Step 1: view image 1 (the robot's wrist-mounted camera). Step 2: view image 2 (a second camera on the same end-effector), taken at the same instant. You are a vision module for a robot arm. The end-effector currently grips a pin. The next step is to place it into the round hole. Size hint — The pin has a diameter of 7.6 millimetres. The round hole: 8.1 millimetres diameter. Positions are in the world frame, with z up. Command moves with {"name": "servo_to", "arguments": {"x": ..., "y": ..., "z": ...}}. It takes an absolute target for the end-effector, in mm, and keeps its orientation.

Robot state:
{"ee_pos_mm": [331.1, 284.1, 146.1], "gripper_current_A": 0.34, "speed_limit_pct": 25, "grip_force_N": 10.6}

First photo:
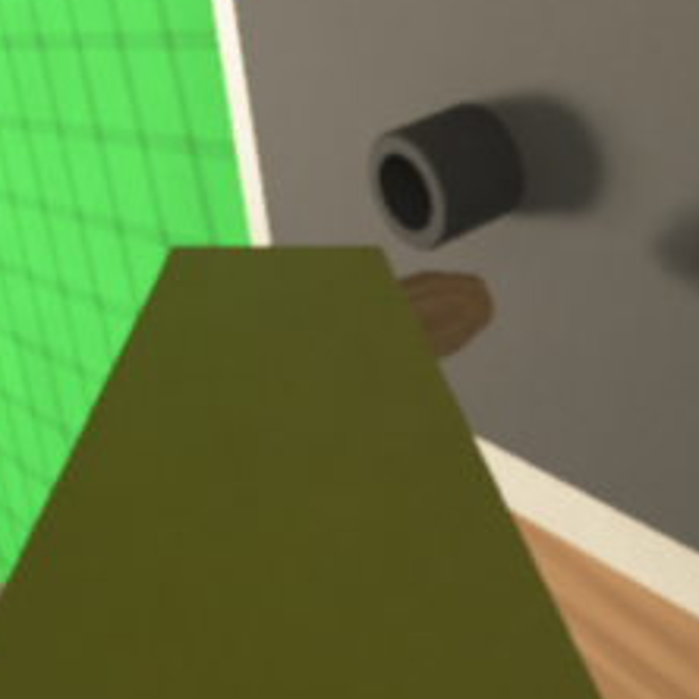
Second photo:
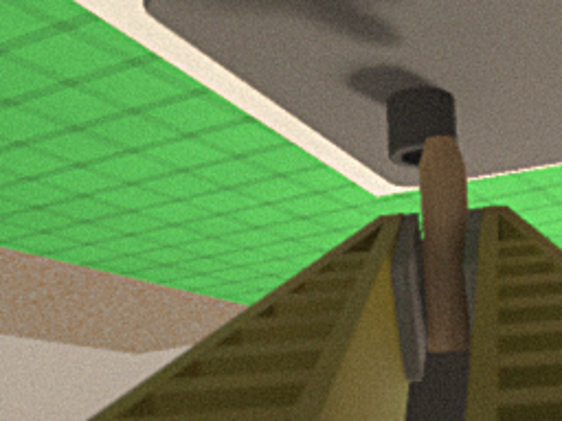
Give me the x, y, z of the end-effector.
[331.1, 284.1, 146.1]
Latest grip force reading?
10.6 N
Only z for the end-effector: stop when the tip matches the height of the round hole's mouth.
{"name": "servo_to", "arguments": {"x": 331.1, "y": 284.1, "z": 144.4}}
